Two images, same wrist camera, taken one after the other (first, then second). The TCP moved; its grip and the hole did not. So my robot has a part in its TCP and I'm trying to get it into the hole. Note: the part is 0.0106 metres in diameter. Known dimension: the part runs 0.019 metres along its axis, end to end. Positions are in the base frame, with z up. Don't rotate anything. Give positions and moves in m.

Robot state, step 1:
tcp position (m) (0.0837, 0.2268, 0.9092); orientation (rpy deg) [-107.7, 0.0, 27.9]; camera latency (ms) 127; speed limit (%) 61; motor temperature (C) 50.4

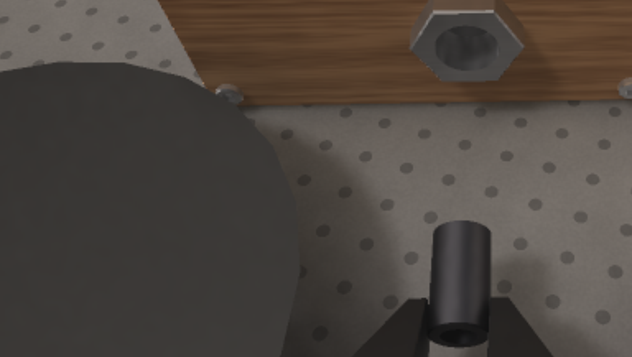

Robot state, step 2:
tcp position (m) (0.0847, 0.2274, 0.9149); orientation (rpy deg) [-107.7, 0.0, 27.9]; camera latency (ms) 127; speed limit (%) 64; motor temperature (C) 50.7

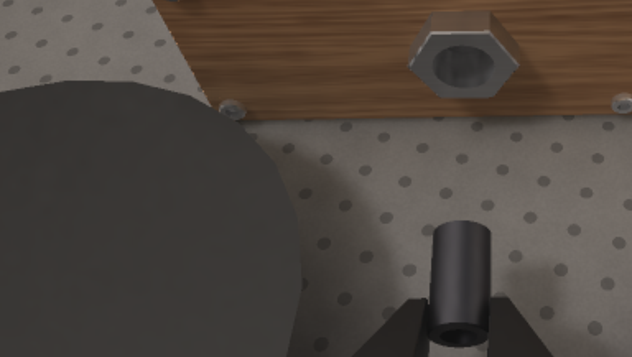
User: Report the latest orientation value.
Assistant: [-107.7, 0.0, 27.9]
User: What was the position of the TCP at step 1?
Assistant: (0.0837, 0.2268, 0.9092)
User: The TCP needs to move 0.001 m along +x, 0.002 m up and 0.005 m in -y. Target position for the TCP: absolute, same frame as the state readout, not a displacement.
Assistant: (0.0857, 0.2224, 0.9169)
